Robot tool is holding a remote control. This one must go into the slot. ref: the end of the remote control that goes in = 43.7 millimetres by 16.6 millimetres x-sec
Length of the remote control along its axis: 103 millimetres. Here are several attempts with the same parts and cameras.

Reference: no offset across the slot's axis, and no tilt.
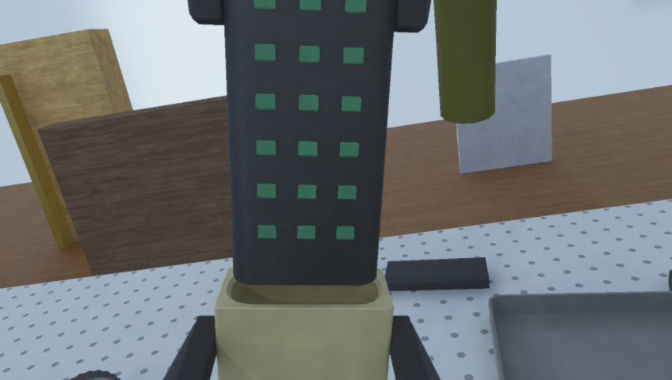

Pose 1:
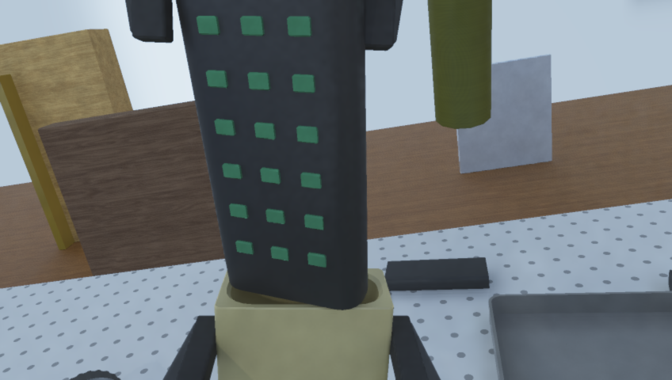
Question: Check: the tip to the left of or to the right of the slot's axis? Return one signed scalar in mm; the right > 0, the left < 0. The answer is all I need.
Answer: -2.5

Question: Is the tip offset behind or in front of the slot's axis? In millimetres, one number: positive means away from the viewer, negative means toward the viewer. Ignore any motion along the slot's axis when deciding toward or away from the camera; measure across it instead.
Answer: -1.2

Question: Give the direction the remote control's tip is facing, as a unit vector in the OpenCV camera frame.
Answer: [0.04, 0.88, 0.48]

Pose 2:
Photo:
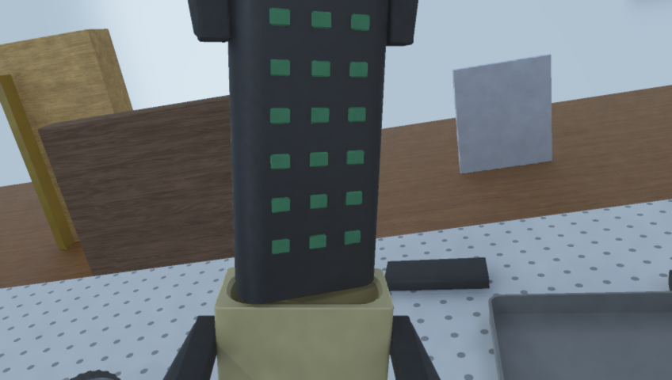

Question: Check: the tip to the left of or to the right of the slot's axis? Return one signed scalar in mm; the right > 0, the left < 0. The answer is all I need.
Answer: 0.5

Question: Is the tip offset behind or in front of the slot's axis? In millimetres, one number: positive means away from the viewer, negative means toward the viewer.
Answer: 0.3

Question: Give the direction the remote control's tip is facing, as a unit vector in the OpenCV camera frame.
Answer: [-0.03, 0.97, 0.26]

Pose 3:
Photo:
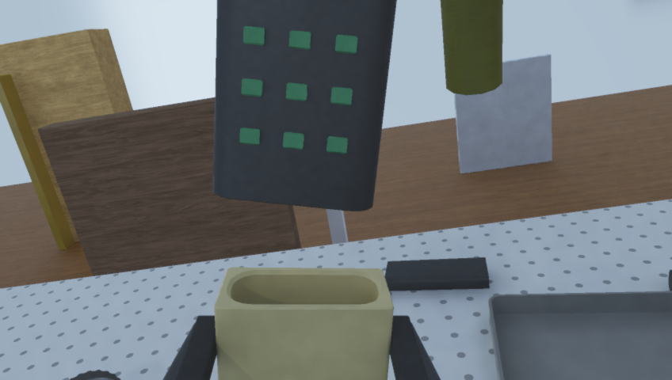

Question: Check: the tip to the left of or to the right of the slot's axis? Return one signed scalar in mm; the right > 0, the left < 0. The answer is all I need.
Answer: -3.7

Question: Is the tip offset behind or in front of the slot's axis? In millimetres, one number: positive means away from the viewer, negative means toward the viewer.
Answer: -6.8

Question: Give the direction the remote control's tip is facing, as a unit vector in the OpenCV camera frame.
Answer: [-0.09, 0.96, 0.27]

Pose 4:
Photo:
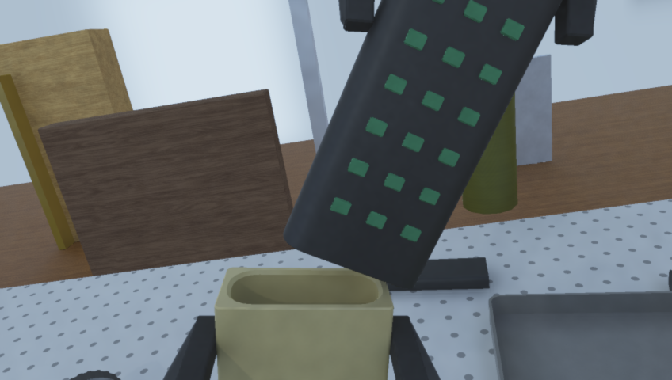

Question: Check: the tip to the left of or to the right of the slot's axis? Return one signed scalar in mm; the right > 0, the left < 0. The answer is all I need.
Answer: 13.4

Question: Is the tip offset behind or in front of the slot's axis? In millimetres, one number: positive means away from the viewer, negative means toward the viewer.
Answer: 1.0

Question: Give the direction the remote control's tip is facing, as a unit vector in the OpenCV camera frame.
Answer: [-0.39, 0.89, 0.24]

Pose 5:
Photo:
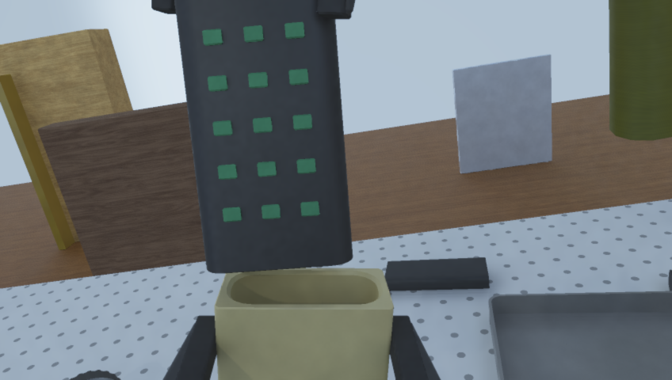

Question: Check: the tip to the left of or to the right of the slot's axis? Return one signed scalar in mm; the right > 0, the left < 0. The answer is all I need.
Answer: -7.6

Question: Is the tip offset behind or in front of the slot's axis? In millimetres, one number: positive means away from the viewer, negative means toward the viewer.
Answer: -1.1

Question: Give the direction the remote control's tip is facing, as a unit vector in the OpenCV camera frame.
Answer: [0.08, 0.99, 0.14]
